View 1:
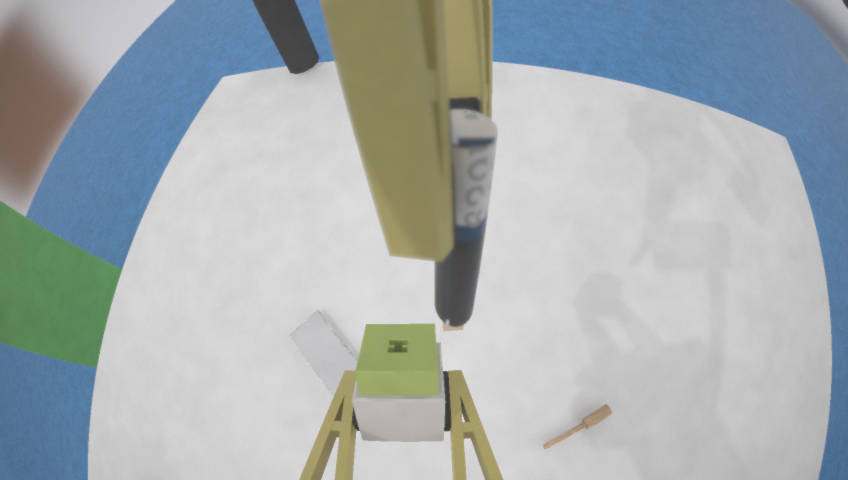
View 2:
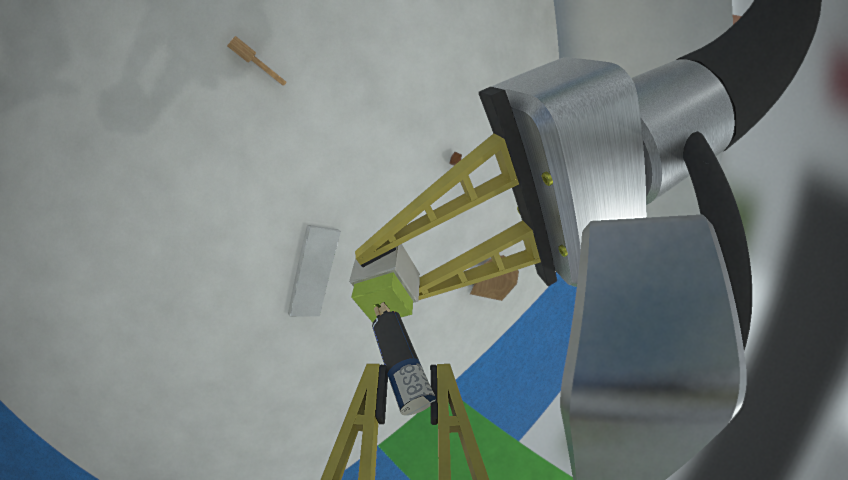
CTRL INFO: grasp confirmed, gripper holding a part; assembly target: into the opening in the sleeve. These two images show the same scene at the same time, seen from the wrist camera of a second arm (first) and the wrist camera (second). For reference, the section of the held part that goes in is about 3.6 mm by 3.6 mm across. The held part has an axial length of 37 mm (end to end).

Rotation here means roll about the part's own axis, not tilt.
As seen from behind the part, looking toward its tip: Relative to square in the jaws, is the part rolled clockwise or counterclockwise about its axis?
counterclockwise
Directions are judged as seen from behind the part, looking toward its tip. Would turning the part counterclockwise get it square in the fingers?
no
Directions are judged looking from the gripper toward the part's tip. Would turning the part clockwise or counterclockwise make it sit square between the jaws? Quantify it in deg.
clockwise, 25°
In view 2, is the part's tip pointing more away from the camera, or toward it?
away
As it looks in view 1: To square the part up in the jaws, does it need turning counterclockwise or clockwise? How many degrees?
clockwise, 25°
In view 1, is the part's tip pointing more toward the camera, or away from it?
away
